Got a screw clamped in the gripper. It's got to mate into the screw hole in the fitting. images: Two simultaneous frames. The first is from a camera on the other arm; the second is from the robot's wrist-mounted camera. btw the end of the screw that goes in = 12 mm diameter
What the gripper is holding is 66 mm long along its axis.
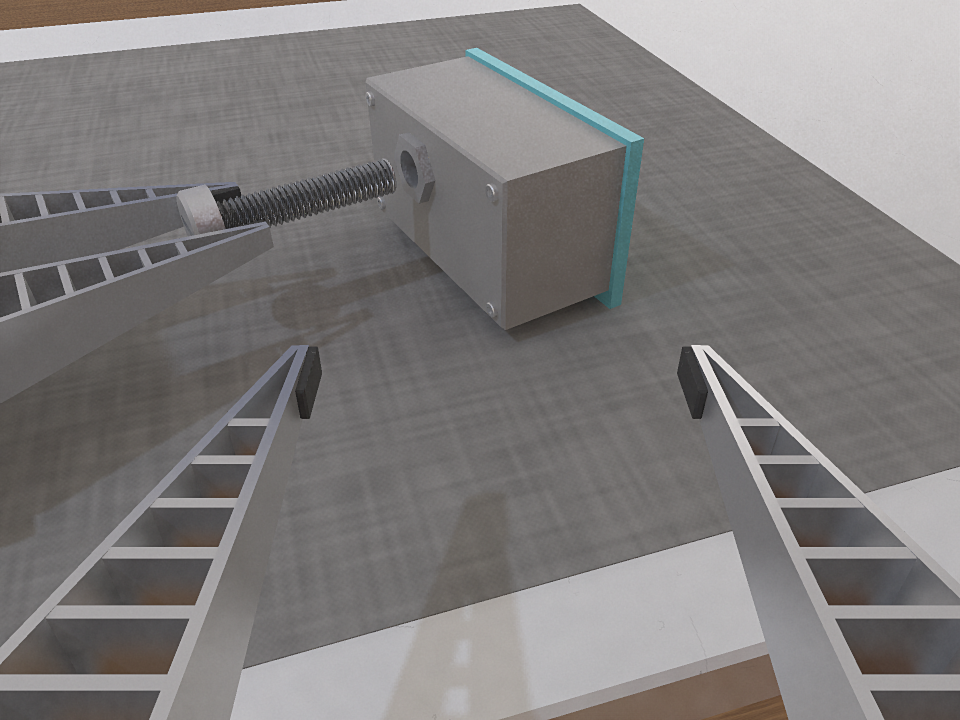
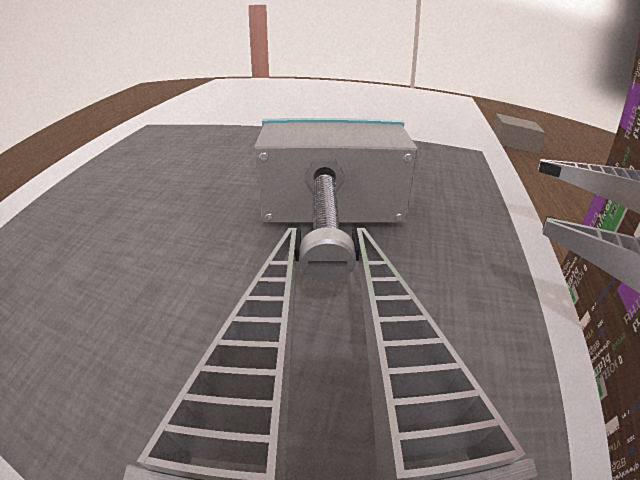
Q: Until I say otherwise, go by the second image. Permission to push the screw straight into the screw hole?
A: Yes. It's lined up and straight, so push it straight in.
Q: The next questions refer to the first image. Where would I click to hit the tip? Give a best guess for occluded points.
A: (389, 175)
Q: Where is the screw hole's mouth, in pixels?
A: (409, 169)
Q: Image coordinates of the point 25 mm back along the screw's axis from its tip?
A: (318, 194)
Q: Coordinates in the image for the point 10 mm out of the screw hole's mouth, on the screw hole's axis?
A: (382, 177)
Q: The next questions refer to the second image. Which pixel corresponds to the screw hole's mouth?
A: (324, 177)
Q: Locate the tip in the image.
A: (324, 183)
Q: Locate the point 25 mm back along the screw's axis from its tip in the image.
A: (325, 207)
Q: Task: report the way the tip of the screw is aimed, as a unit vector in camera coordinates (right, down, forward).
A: [0.00, -0.60, 0.80]
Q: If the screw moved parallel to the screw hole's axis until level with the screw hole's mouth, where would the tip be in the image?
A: (324, 177)
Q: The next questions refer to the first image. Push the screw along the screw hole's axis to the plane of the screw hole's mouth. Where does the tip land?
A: (409, 170)
